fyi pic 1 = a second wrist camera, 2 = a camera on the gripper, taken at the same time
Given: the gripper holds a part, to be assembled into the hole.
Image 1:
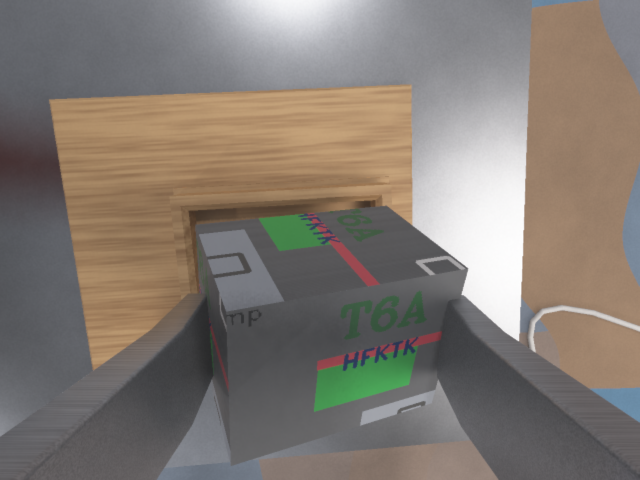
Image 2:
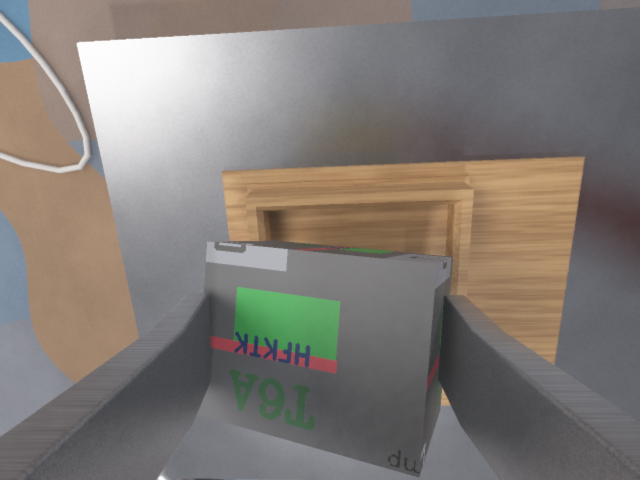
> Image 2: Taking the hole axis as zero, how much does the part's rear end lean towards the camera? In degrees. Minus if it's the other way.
20

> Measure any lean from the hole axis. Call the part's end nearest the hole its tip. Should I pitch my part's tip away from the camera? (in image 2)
No.

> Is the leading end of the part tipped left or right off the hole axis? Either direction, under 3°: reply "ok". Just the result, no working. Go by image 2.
Right

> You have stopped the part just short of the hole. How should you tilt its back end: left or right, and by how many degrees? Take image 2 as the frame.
Right, 18°

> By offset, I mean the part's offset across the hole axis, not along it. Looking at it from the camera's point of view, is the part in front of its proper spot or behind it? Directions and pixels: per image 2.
behind

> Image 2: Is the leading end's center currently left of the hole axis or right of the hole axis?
Left

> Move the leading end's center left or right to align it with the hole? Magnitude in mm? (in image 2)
2.8 mm right

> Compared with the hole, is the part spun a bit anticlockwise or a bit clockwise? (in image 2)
clockwise

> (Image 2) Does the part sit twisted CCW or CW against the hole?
It sits twisted 3° CW.
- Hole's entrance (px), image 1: (288, 279)
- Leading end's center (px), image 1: (295, 281)
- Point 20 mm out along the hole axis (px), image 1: (287, 297)
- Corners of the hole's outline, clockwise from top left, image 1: (187, 211), (376, 200), (380, 342), (202, 355)
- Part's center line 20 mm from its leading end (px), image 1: (320, 319)
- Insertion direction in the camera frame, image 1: [-0.07, -0.18, 0.98]
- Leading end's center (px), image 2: (352, 319)
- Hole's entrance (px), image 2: (359, 280)
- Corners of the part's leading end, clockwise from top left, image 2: (277, 240), (453, 256), (440, 410), (267, 371)
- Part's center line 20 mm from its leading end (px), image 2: (330, 331)
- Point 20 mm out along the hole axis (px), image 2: (361, 306)
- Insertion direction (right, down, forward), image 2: [0.06, -0.32, 0.94]
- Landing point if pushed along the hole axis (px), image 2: (351, 292)
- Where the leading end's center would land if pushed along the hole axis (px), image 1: (294, 266)
